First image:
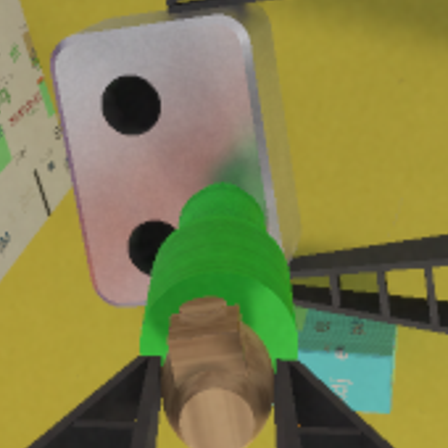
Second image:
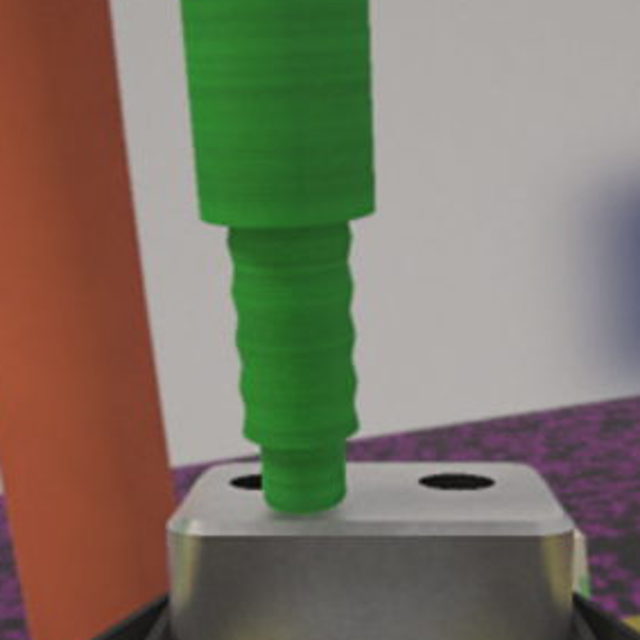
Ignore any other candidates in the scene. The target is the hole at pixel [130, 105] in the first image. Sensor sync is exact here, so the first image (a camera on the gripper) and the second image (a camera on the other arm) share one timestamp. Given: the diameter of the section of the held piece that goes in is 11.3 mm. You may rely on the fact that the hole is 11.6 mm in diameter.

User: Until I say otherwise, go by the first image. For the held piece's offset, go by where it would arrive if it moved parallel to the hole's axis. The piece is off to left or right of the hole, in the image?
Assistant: Right
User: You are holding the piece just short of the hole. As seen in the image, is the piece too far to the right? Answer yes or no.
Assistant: Yes
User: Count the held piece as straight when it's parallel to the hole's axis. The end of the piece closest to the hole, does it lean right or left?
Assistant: It leans left.
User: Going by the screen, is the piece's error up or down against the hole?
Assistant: The error is down on the screen.
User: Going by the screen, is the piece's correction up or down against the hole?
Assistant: The correction is up on the screen.
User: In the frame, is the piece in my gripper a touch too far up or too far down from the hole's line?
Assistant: down
